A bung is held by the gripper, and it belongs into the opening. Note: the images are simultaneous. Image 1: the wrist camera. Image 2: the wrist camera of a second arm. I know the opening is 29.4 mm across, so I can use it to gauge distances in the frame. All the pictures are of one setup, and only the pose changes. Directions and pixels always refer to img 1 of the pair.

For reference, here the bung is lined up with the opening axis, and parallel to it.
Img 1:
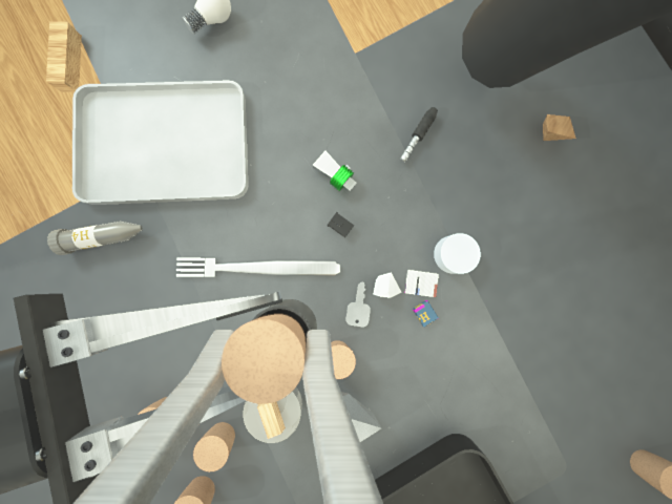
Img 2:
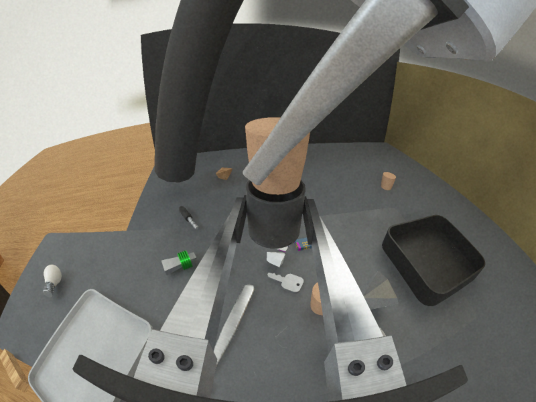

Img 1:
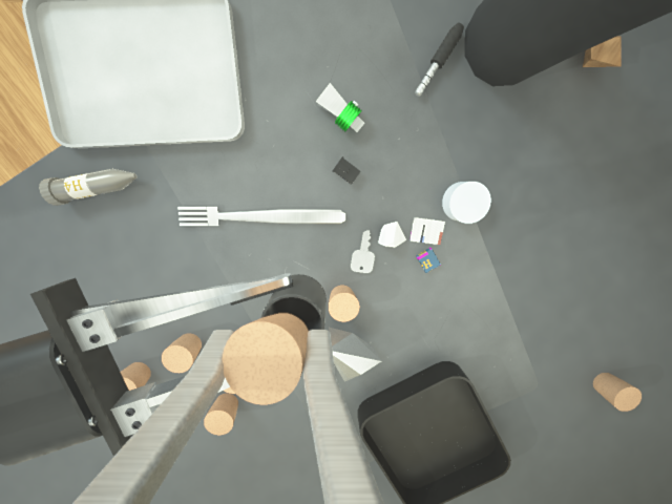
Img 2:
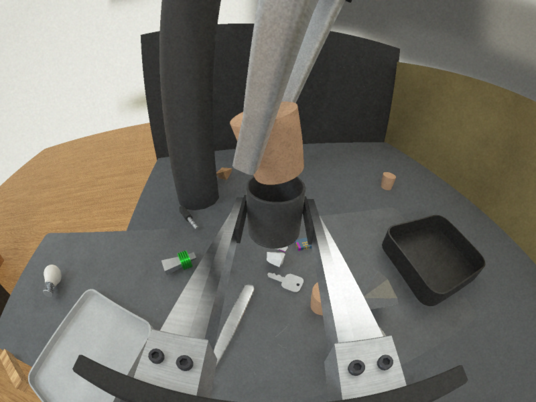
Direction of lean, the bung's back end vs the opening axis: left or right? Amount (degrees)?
left, 10°
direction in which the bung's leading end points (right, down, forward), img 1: [0.10, 0.02, 0.99]
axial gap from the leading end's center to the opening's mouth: 11.4 mm

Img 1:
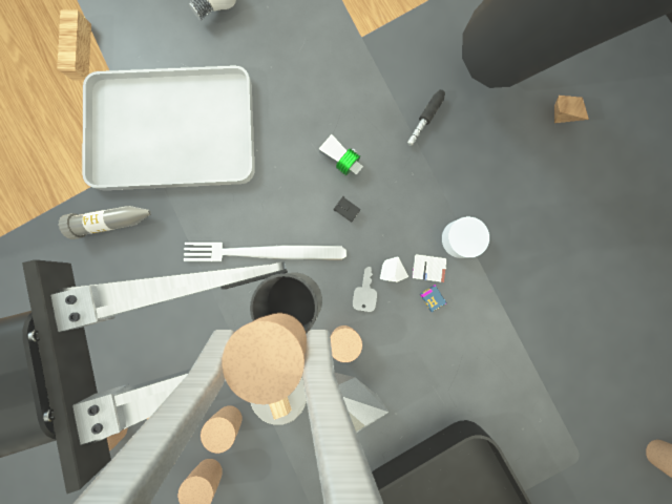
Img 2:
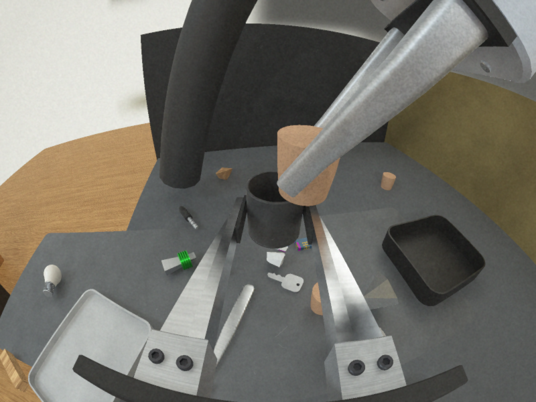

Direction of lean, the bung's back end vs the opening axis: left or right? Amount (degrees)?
0°
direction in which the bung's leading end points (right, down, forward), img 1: [0.03, 0.03, 1.00]
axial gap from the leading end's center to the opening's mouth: 0.9 mm

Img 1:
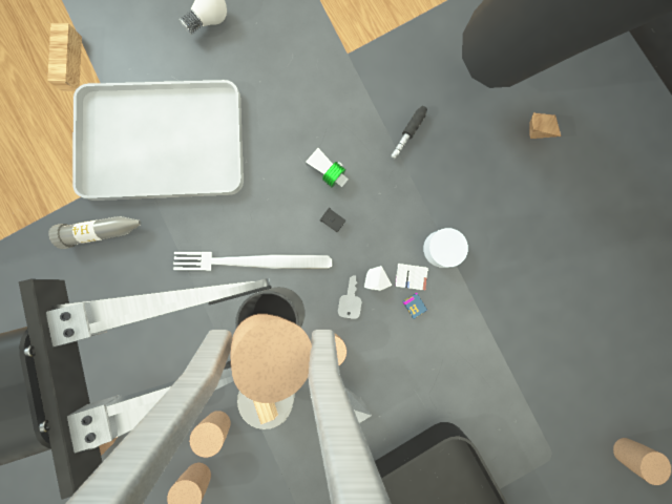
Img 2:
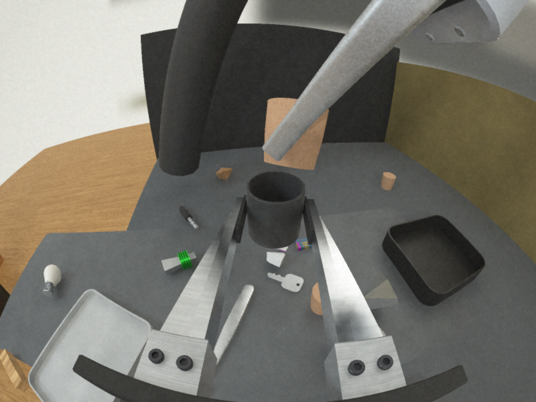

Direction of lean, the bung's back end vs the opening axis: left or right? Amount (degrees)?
right, 23°
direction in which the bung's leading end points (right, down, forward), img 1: [-0.40, 0.04, 0.92]
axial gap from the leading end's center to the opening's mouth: 13.5 mm
